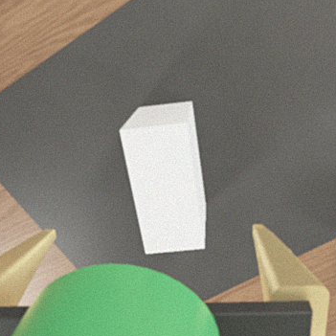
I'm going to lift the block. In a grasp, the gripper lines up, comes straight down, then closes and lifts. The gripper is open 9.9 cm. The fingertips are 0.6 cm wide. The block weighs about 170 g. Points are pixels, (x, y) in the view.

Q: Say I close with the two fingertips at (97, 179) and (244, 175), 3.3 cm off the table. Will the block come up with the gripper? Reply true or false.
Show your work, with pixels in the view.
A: Way in: clear.
The fingers overlap it by 2.6 cm from their tips.
Width at the pads: 3.8 cm
Once gripped, the pads press on it about 5° from head-on.
Weight: about 170 g
Center of mass: (169, 174), 0.2 cm horizontally from the middle of where it's gripped
The pads can hold that.
Answer: true
